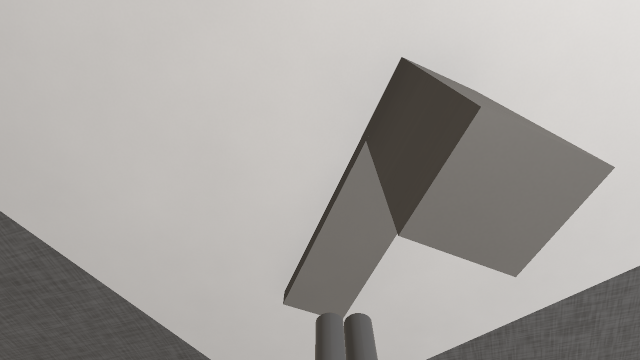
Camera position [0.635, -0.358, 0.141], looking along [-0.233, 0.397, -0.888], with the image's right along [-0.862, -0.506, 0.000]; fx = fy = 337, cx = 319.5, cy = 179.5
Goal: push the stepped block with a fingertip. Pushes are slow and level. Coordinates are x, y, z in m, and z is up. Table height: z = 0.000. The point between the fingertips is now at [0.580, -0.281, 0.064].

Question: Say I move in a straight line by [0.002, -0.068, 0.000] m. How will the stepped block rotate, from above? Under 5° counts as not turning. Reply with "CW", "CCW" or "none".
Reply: CW

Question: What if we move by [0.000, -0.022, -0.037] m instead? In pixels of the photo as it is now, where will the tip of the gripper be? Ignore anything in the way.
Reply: [366, 217]

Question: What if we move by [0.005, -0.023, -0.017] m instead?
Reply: [364, 241]
